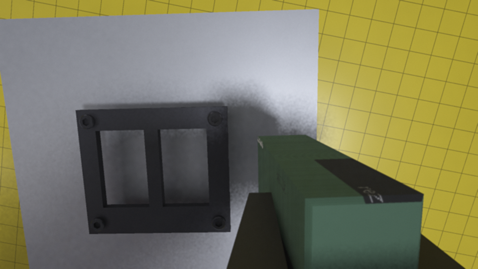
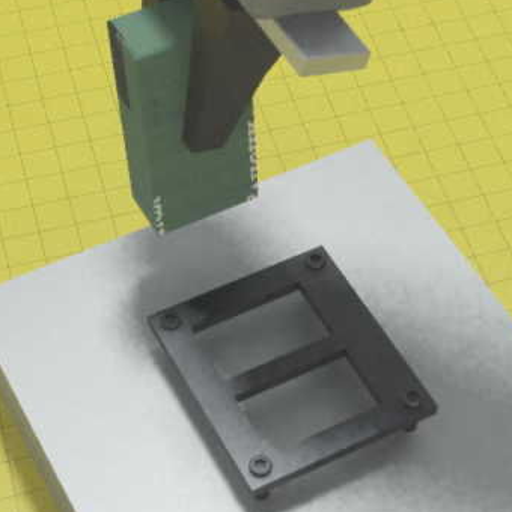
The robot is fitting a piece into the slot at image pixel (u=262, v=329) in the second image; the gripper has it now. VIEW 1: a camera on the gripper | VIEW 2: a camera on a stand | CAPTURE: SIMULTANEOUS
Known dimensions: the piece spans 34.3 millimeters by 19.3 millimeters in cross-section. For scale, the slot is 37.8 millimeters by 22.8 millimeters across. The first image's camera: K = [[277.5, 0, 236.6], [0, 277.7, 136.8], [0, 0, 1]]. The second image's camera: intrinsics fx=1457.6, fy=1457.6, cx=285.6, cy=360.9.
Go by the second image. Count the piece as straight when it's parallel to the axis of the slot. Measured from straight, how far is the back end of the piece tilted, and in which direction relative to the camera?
3.0°, away from the camera
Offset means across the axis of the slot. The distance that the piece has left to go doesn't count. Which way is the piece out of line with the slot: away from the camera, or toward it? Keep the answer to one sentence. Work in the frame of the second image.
It is out of line away from the camera.
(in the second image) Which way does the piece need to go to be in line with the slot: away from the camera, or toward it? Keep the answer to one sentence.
It needs to go toward the camera.
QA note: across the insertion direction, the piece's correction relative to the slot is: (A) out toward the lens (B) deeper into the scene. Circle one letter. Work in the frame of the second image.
A
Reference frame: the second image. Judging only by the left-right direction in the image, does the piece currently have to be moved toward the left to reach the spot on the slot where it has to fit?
No
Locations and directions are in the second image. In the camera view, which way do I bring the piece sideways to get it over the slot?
To the right
